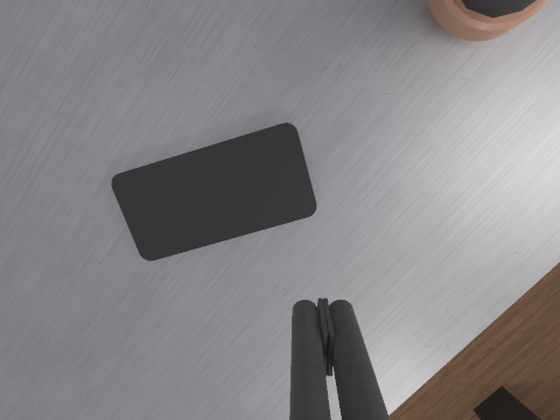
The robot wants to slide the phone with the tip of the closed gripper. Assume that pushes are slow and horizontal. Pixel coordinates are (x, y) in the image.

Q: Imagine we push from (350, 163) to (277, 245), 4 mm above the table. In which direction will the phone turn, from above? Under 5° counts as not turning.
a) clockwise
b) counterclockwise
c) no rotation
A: a
